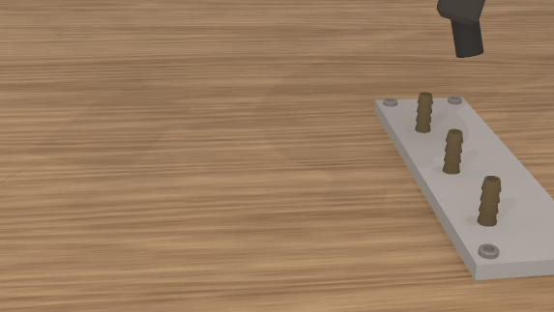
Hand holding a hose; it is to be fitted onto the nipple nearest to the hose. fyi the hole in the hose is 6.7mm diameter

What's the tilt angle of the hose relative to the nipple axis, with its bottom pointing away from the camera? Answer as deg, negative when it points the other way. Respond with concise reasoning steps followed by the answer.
If it were straight, the hose would be seen about 73° from end-on
It's seen about 82° from end-on
Its top leans 82 - 73 = 9° away from the camera, so its bottom points toward the camera
Answer: -9

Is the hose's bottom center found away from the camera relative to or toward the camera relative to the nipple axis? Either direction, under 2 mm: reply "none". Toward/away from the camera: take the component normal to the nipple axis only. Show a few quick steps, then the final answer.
Bottom at (470, 55), nipple at (455, 131)
Gap along the axis ≈ 27.2 mm
Pushed straight on, it lands at (462, 127)
Its miss has a component of 4.5 px away from the camera
Scale that way ≈ 1.06 px/mm
Offset = 4.5 / 1.06 = 4.2 mm
Answer: away

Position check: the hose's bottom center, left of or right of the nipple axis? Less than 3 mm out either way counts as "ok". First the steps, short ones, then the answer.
Bottom at (470, 55), nipple at (455, 131)
Gap along the axis ≈ 27.2 mm
Pushed straight on, it lands at (462, 127)
Its miss has a component of 6.3 px right
Scale that way ≈ 2.83 px/mm
Offset = 6.3 / 2.83 = 2.2 mm
Answer: ok

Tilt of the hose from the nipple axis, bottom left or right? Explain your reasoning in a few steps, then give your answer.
Bottom at (470, 55)
10 mm back along its center line: (465, 26)
If it were straight, that would be at (473, 26)
The difference has a component of 7.5 px left
At about 2.96 px/mm, that's 7.5 / 2.96 = 2.5 mm
Its top leans asin(2.5 / 10) = 14° that way, so its bottom points right
Answer: right

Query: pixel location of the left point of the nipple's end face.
(448, 130)

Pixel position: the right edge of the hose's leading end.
(484, 52)
